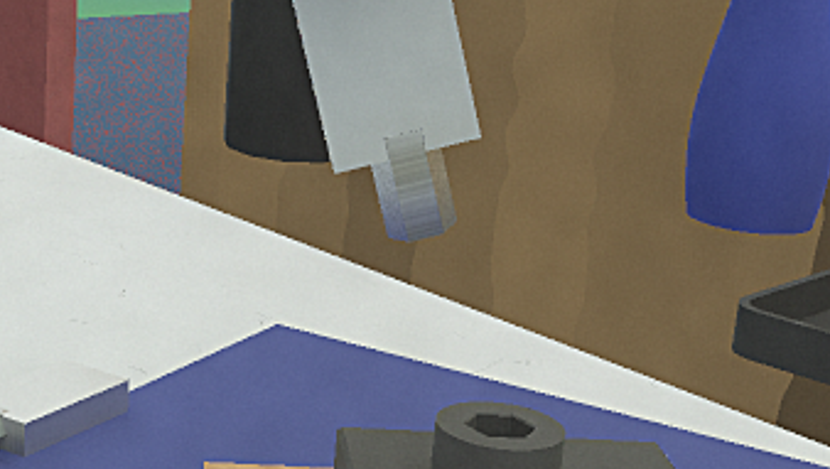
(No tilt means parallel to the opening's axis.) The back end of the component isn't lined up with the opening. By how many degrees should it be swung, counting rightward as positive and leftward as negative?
+17°
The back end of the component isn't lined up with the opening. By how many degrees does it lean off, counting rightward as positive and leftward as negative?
-17°
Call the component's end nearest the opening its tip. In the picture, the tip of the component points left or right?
right
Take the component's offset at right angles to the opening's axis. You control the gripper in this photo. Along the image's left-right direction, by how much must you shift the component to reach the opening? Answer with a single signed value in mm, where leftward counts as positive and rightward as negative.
-12.9 mm
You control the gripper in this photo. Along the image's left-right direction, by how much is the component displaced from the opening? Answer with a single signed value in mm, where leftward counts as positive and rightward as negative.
+12.9 mm
